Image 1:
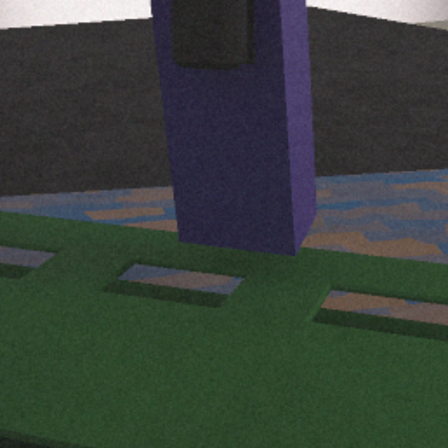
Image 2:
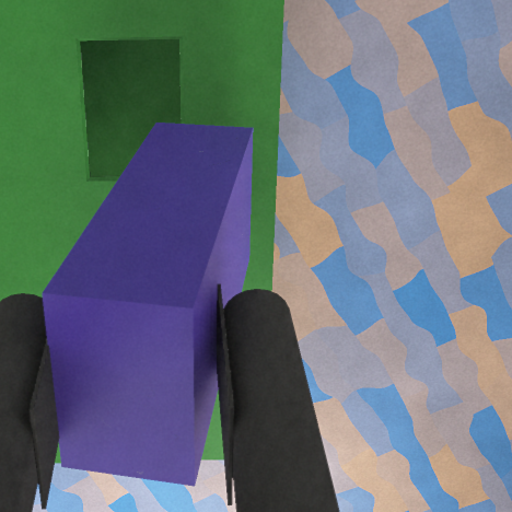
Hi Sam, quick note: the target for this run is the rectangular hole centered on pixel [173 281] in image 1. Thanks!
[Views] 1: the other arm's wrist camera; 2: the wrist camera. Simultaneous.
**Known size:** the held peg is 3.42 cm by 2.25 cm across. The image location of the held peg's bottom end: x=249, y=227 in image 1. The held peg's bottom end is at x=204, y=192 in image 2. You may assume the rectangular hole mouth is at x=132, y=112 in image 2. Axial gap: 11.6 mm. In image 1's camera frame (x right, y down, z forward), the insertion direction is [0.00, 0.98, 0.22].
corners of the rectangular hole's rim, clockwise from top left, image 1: x=96, y=289, x=134, y=258, x=246, y=272, x=216, y=306
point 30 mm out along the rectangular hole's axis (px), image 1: x=170, y=178
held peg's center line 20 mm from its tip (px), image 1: x=244, y=166
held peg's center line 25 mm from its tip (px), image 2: x=183, y=242
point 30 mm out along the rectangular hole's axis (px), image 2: x=125, y=159
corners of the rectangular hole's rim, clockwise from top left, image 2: x=79, y=41, x=179, y=39, x=181, y=176, x=89, y=178
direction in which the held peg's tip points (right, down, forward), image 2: [0.20, -0.43, 0.88]
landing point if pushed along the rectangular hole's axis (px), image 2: x=202, y=172
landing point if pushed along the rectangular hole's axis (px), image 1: x=249, y=265
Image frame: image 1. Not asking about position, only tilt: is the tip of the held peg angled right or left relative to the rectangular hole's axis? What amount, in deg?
4° right
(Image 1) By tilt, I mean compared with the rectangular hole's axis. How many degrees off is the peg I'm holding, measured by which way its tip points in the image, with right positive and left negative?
4°
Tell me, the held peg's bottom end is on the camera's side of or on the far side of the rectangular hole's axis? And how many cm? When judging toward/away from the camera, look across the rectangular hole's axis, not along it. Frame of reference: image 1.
0.96 cm to the far side
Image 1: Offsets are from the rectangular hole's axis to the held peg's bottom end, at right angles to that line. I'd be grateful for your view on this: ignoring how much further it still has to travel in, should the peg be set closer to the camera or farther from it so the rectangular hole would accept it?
closer
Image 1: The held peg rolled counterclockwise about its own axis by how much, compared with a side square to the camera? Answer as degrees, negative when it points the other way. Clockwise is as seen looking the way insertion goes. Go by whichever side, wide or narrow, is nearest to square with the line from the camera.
-21
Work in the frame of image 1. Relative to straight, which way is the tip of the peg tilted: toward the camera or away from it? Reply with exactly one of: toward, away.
away
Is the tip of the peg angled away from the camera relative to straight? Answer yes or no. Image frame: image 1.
yes
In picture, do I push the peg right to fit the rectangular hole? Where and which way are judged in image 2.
No
